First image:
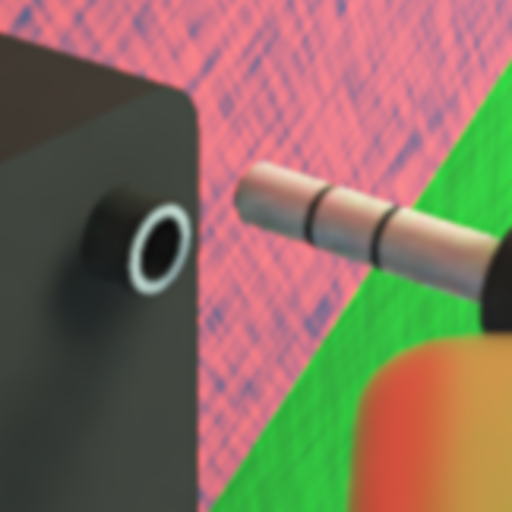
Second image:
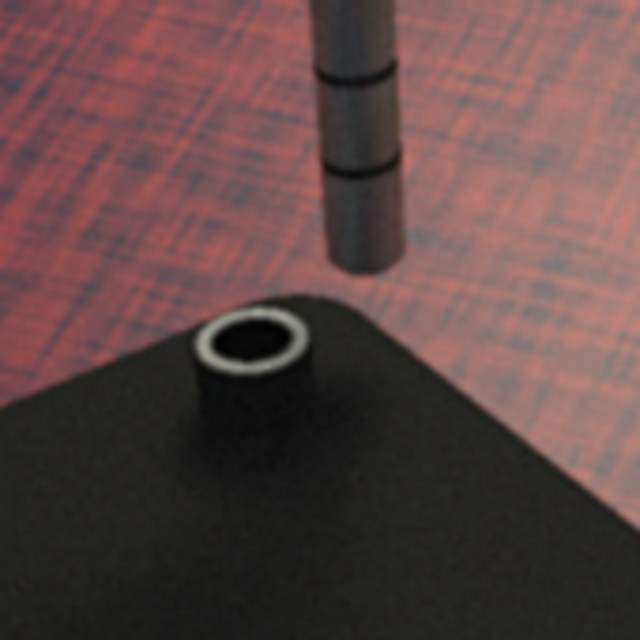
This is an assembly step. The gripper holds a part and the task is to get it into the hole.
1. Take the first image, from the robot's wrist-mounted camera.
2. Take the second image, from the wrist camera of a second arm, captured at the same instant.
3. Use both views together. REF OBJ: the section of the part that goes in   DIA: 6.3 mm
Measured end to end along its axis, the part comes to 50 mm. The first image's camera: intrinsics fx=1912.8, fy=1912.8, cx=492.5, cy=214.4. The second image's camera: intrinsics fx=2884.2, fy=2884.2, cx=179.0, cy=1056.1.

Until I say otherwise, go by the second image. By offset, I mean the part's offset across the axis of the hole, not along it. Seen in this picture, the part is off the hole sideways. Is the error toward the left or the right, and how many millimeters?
Toward the right, 9.4 mm
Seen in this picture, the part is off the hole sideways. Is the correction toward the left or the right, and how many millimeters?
Toward the left, 9.4 mm
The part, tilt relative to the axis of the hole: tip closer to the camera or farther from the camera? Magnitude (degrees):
0.0°
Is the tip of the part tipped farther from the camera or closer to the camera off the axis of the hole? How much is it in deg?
0.0°
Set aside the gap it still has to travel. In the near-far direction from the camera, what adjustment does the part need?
Move it nearer the camera.
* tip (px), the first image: (247, 190)
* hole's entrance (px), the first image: (160, 249)
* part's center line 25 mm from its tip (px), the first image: (464, 263)
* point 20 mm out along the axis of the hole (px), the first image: (336, 312)
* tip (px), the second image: (366, 262)
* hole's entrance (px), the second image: (252, 340)
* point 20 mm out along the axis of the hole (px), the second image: (230, 103)
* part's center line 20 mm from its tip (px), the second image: (353, 23)
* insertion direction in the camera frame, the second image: [0.10, 0.68, 0.72]
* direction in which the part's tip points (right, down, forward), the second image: [0.10, 0.68, 0.72]
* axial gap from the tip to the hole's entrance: 1.3 mm
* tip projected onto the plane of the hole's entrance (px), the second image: (367, 276)
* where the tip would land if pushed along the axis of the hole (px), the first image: (236, 187)
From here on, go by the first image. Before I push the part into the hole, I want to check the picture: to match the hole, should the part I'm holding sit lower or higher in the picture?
lower
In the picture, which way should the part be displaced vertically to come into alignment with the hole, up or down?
Down
